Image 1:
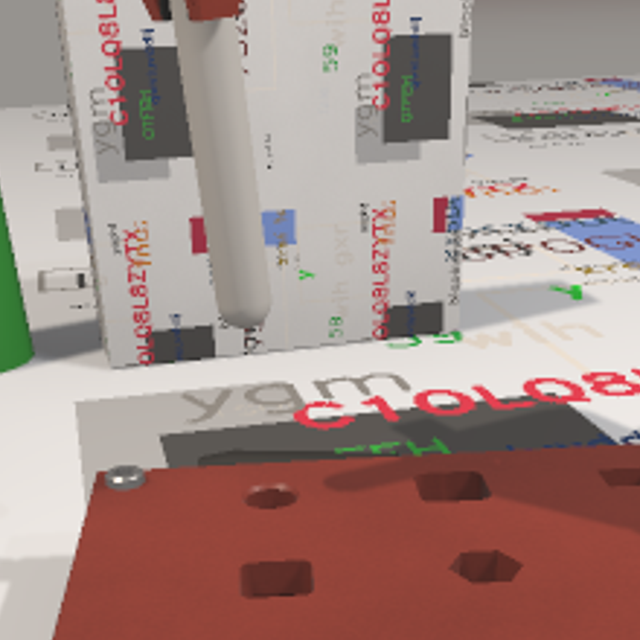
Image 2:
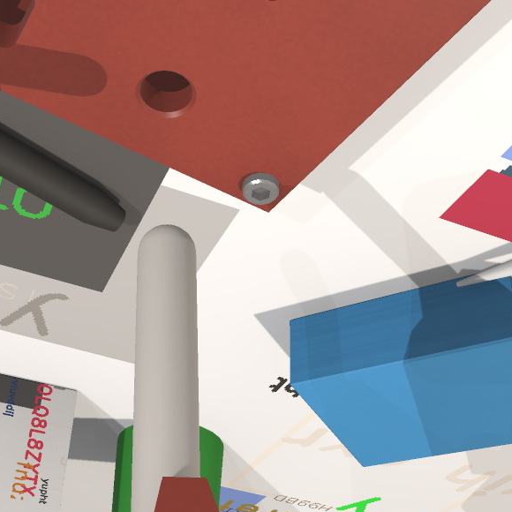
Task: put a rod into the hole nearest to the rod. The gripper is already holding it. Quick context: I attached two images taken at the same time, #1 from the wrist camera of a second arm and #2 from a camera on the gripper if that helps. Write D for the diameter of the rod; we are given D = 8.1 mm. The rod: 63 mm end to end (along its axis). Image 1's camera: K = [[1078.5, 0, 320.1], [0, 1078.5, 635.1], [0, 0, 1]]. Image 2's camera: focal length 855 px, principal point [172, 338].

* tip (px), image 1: [247, 327]
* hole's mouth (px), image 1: [270, 496]
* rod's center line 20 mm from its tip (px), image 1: [227, 184]
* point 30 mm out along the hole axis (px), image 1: [260, 310]
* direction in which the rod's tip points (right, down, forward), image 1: [0.10, 0.84, 0.54]
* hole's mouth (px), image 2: [165, 94]
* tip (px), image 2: [167, 231]
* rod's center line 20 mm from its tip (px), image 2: [166, 353]
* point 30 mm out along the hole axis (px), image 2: [149, 241]
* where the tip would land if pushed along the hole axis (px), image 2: [180, 95]
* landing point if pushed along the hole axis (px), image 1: [258, 499]
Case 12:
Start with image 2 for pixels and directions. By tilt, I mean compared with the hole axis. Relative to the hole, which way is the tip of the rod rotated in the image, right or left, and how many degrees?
Left, 4 degrees
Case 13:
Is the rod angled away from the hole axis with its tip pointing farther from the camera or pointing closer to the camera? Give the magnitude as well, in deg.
1° closer
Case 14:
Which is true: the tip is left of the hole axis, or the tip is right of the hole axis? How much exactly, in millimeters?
2.3 mm right
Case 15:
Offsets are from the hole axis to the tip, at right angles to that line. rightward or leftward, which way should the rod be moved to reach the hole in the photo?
leftward
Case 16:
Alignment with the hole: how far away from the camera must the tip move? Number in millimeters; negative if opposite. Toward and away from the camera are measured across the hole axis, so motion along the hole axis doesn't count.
+0.2
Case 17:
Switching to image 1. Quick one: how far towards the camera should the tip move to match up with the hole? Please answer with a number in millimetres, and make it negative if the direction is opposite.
-1.1
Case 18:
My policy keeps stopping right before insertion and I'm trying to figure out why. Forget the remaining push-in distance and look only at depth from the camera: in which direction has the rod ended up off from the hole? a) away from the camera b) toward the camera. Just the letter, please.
b
